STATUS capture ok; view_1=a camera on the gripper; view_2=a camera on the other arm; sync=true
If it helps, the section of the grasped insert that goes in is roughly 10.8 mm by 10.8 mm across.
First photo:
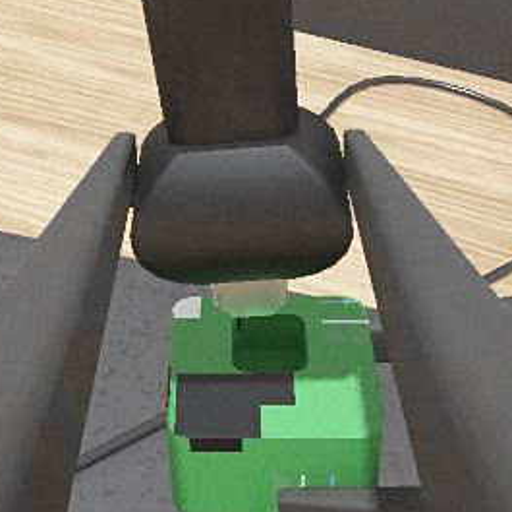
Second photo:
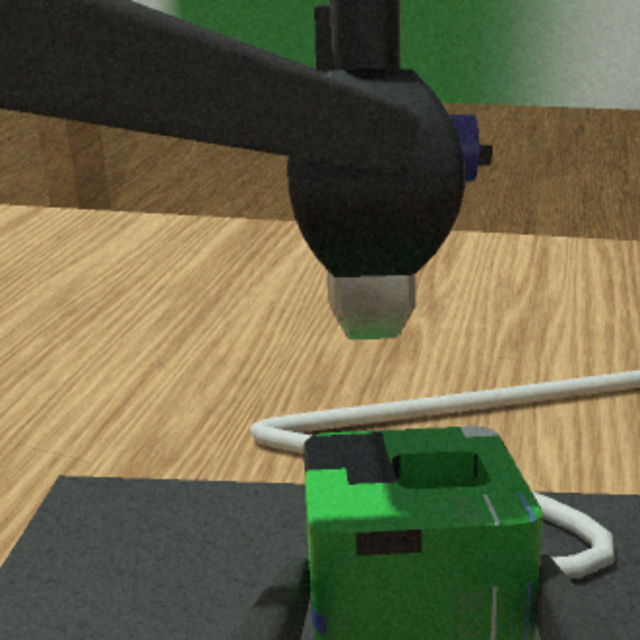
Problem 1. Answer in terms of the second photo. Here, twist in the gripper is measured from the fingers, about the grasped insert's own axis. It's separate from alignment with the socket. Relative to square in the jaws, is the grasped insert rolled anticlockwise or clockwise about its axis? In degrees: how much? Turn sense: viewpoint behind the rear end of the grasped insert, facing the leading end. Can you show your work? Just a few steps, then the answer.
Across its leading end, its midline runs from [346, 335] to [397, 333]
Square in the fingers, that would run from [346, 335] to [397, 333]
So it's rolled about 0°
Answer: 0°
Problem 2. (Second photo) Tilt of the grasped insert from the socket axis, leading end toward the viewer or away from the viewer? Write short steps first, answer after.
If it were straight, the grasped insert would be seen about 75° from end-on
It's seen about 79° from end-on
Its rear end leans 79 - 75 = 4° away from the viewer, so its leading end points toward the viewer
Answer: Toward
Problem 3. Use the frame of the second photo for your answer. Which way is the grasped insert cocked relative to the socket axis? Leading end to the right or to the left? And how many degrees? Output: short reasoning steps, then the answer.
Leading end at [371, 334]
30 mm back along its center line: [365, 85]
If it were straight, that would be at [367, 85]
The difference has a component of 2.6 px to the left
At about 8.41 px/mm, that's 2.6 / 8.41 = 0.3 mm
Its rear end leans asin(0.3 / 30) = 1° that way, so its leading end points to the right
Answer: Right, 1°
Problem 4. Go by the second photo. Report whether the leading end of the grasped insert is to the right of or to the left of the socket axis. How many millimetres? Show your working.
Leading end at [371, 334], socket at [439, 469]
Gap along the axis ≈ 18.3 mm
Pushed straight in, it lands at [373, 464]
Its miss has a component of 65.9 px to the left
Scale that way ≈ 7.35 px/mm
Offset = 65.9 / 7.35 = 9.0 mm
Answer: Left, 9.0 mm
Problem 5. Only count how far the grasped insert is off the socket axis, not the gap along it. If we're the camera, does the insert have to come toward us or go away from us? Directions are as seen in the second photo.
toward us
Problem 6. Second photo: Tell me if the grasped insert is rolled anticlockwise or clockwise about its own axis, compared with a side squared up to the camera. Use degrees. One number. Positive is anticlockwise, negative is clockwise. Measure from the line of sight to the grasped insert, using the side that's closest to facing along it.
4
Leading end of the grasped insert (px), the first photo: [252, 299]
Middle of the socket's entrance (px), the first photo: [269, 342]
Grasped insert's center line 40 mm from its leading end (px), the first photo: [225, 71]
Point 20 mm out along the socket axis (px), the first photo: [269, 250]
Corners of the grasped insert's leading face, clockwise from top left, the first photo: [230, 285], [274, 282], [276, 315], [230, 317]
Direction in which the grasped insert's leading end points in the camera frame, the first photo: [0.12, 0.85, 0.51]
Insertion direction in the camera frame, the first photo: [0.04, 0.86, 0.51]
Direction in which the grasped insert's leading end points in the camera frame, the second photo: [0.03, 0.94, 0.33]
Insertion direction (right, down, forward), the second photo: [0.02, 0.91, 0.40]
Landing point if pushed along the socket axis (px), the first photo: [253, 384]
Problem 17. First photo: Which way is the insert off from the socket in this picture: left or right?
left
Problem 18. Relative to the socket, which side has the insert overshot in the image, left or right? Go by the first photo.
Left
